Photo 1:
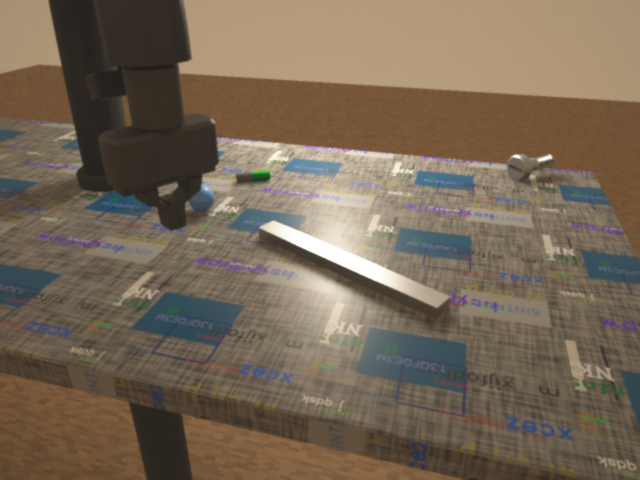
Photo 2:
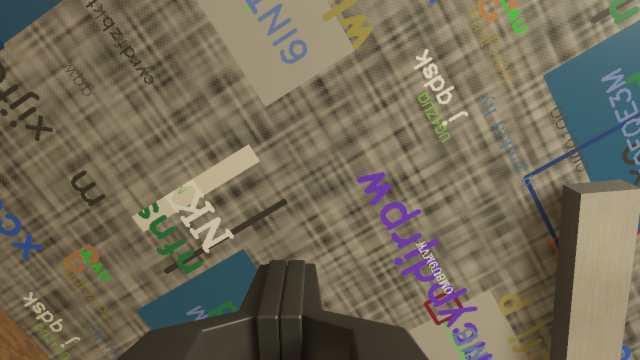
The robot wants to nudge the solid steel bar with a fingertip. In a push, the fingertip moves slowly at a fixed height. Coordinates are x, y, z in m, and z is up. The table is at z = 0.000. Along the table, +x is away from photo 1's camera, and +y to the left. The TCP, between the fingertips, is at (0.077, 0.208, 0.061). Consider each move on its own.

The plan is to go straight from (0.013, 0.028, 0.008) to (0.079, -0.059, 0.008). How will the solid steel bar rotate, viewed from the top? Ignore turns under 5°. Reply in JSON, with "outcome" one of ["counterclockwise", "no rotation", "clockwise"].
{"outcome": "counterclockwise"}

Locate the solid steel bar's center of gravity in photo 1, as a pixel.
(343, 263)

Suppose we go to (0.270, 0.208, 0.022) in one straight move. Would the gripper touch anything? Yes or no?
Yes

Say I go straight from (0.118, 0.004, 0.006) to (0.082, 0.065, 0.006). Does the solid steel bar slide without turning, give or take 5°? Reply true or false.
true

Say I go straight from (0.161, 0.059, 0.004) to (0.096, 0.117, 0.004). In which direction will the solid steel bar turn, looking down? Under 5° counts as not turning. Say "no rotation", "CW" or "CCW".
CCW

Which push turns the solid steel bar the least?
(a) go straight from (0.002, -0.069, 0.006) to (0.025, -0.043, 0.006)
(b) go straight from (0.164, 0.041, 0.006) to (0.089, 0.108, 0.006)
(a)
